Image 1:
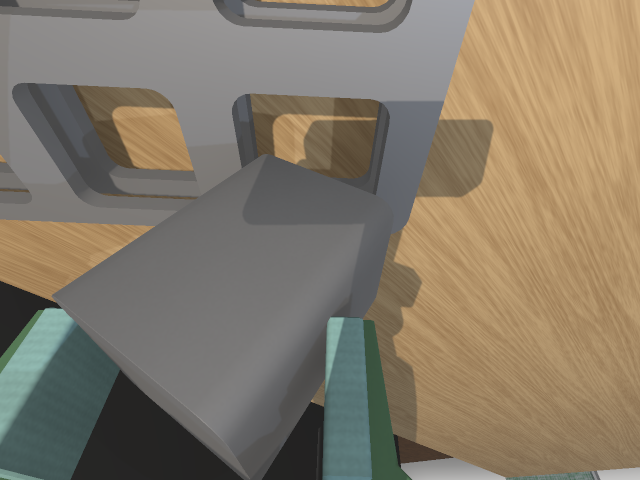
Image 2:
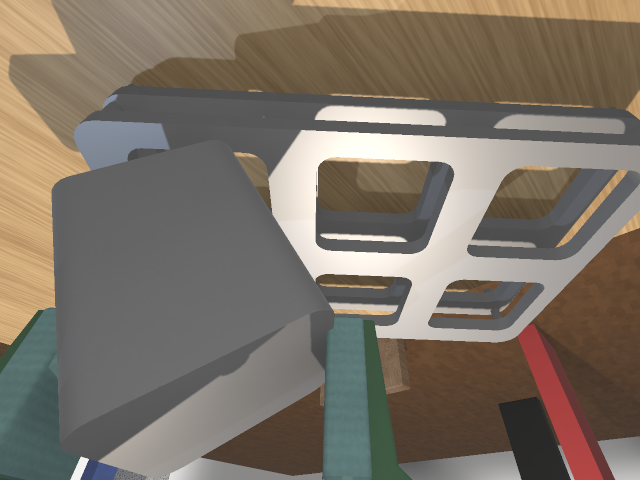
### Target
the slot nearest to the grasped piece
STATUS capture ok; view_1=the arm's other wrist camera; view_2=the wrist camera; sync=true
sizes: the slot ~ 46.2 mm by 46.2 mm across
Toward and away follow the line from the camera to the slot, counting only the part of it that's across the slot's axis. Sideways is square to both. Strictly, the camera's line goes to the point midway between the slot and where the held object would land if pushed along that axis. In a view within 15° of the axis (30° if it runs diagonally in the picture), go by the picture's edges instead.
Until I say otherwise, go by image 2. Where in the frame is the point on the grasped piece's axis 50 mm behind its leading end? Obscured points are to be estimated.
(222, 363)

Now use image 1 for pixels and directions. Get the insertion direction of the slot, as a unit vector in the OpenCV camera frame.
[0.02, -0.72, 0.69]

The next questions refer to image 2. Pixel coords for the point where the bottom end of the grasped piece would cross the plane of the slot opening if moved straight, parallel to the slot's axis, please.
(191, 179)

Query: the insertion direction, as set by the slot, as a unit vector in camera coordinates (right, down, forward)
[0.02, -0.72, 0.69]

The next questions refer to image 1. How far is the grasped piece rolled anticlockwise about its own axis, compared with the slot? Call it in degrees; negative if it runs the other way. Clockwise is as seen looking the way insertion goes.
1

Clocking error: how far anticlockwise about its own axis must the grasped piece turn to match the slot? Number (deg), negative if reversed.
-1

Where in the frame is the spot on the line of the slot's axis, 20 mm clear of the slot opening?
(307, 206)

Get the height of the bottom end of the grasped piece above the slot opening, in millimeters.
20 mm

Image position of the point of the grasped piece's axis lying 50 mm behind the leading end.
(195, 364)

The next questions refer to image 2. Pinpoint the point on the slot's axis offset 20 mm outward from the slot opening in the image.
(193, 245)

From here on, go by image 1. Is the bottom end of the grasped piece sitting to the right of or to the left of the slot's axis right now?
Right

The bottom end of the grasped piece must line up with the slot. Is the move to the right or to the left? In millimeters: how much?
Left, 4 mm

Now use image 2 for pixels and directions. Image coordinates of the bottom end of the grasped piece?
(171, 218)

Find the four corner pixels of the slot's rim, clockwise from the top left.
(120, 147), (265, 153), (276, 248), (166, 243)

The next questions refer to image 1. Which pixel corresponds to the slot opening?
(310, 165)

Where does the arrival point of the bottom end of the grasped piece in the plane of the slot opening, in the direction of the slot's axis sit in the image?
(321, 193)

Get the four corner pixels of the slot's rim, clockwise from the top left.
(228, 92), (393, 100), (371, 219), (249, 213)

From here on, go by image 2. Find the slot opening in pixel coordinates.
(209, 204)

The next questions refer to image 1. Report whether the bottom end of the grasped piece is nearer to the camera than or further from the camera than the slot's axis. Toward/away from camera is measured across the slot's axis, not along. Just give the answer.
Further

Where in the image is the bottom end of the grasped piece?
(319, 233)

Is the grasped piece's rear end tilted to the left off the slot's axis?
Yes

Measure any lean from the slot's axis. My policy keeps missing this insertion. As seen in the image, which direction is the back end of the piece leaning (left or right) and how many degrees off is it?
Left, 31 degrees
